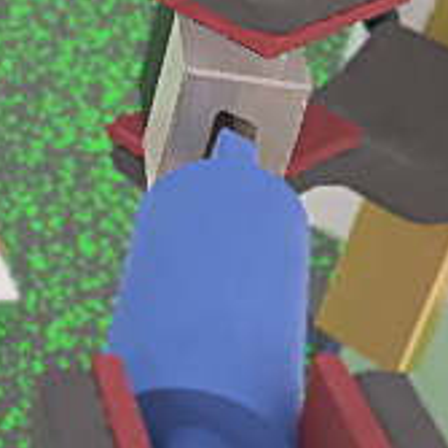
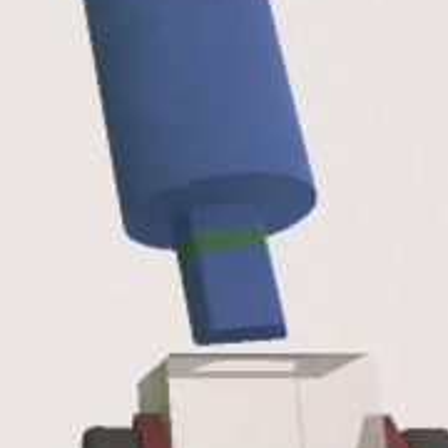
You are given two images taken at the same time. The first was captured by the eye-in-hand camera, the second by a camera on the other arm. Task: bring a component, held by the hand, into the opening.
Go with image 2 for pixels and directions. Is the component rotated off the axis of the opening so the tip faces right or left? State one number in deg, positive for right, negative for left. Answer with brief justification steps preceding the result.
Tip at (244,335)
20 mm back along its center line: (197,111)
If it were straight, that would be at (223,93)
The difference has a component of 27.8 px left
At about 12.53 px/mm, that's 27.8 / 12.53 = 2.2 mm
Its tail end leans asin(2.2 / 20) = 6° that way, so its tip points right
So: 6

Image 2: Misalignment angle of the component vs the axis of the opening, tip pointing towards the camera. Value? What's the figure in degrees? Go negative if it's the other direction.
8

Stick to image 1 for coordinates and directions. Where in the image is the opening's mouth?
(228,148)

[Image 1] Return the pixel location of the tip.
(229,163)

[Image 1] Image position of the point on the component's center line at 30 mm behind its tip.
(197,394)

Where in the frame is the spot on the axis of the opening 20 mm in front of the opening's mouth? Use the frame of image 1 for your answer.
(254,282)

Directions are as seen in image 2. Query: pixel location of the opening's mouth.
(249,366)

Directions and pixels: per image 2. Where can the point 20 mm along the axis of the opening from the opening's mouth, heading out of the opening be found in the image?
(227,120)

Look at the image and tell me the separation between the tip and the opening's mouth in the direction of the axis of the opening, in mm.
2.4 mm

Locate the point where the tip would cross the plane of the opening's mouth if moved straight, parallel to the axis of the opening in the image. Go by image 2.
(247,366)

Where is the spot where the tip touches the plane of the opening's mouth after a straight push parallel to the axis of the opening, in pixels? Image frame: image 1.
(227,148)

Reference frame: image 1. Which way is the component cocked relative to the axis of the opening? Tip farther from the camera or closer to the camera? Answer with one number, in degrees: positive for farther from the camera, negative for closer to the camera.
0

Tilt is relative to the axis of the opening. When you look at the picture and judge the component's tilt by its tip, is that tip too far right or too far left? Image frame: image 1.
The tip is too far right.

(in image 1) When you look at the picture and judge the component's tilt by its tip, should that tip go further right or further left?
The tip should go further left.
